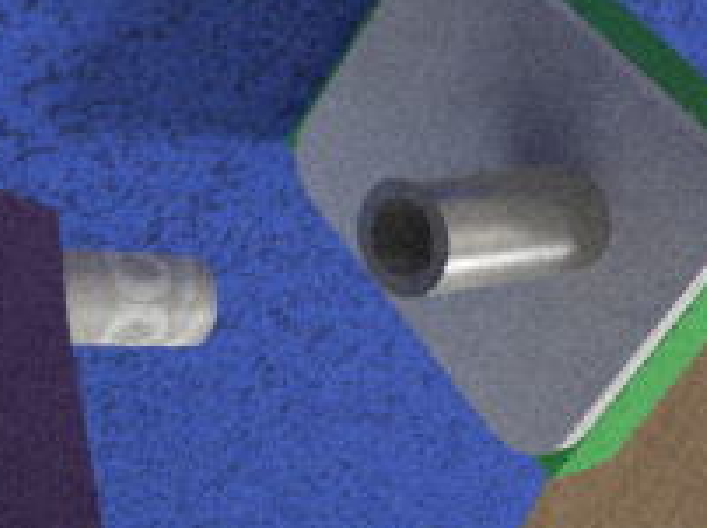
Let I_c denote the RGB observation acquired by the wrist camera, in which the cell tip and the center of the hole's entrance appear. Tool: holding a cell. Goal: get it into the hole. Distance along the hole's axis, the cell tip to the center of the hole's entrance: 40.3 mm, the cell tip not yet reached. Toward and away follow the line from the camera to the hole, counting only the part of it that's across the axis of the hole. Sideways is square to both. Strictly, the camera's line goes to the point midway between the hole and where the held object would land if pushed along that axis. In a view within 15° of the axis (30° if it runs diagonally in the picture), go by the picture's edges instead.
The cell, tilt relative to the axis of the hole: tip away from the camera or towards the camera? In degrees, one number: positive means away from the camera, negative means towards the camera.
-3
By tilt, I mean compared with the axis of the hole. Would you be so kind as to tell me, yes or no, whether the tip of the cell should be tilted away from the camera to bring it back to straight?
Yes
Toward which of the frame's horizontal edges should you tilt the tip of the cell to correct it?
Toward the top edge
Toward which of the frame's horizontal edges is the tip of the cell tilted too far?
Toward the bottom edge
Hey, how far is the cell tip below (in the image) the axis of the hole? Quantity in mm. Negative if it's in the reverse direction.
4.2
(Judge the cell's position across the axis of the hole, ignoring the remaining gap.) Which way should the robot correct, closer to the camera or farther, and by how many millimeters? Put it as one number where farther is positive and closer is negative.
-2.5 mm
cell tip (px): (192, 300)
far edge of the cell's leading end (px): (167, 303)
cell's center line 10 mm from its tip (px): (129, 297)
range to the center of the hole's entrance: 21.0 cm
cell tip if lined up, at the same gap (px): (201, 262)
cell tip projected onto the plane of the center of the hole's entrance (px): (394, 270)
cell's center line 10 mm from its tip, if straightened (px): (133, 309)
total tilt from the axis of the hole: 8 degrees
